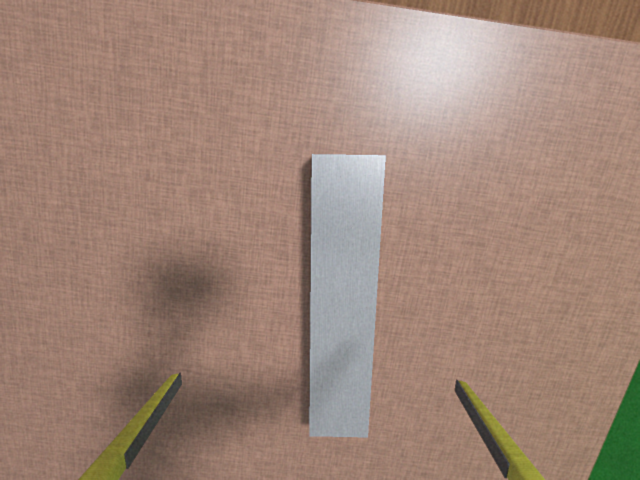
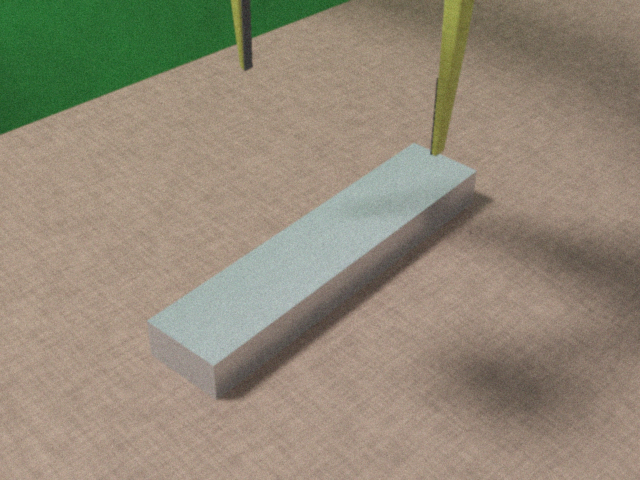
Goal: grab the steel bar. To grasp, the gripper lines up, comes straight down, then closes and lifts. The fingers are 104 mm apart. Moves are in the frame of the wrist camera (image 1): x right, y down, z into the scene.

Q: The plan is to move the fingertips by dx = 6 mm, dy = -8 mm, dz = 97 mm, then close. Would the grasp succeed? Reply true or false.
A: true
